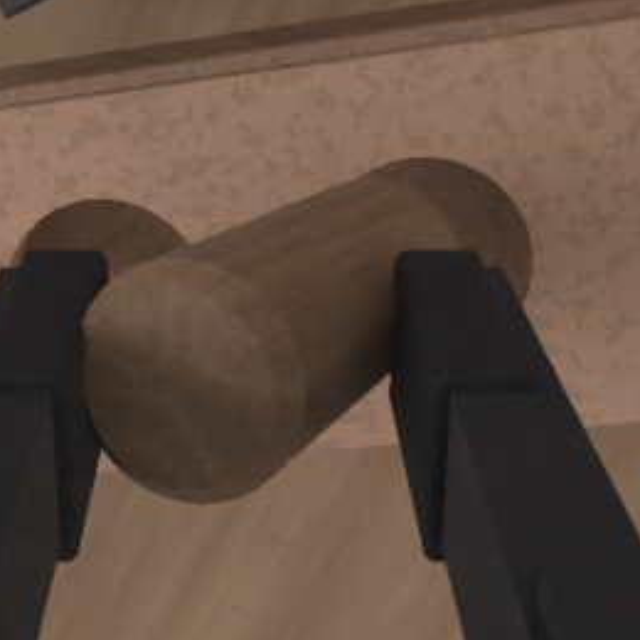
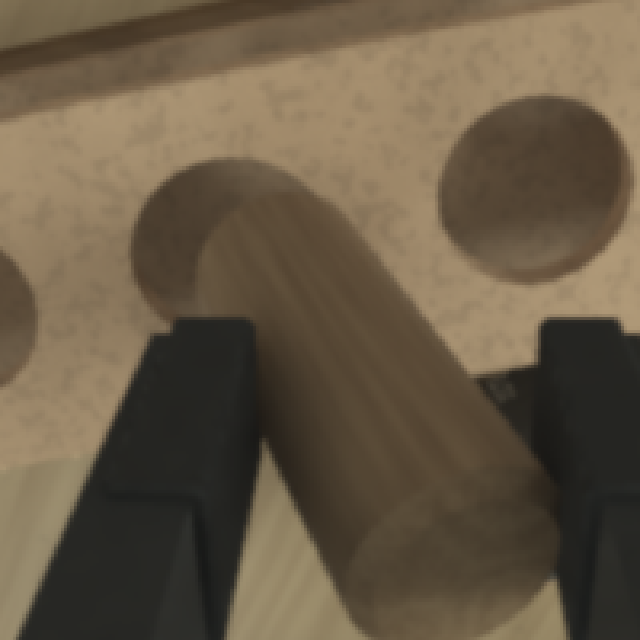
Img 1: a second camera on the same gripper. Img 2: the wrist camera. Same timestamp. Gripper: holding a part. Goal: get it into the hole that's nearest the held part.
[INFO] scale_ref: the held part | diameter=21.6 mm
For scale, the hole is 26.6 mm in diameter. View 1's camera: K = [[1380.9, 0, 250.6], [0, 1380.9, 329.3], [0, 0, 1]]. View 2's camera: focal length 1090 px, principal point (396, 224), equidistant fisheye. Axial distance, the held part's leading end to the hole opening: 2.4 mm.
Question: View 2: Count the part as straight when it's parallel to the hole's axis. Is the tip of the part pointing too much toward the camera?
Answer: Yes
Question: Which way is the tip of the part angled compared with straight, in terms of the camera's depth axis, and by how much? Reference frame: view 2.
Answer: Toward the camera, 5°
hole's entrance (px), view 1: (422, 263)
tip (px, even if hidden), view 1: (377, 264)
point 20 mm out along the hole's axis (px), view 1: (418, 314)
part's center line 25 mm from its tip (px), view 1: (308, 307)
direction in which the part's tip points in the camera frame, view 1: [0.37, -0.22, 0.90]
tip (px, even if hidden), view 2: (275, 262)
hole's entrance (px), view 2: (232, 255)
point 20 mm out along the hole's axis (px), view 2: (233, 328)
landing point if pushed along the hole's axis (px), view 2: (274, 255)
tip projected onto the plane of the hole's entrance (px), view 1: (378, 259)
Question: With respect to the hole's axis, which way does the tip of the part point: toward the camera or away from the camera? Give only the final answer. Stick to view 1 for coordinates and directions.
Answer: away
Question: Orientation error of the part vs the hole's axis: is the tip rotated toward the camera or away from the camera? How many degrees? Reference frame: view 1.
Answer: 4 degrees away
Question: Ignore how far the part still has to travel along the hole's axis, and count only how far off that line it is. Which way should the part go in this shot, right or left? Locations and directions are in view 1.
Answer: It should go right.
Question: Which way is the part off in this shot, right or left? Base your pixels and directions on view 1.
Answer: It's off to the left.
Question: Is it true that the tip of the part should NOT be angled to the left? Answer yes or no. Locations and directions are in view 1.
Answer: no
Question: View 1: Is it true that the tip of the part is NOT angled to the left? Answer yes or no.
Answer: yes
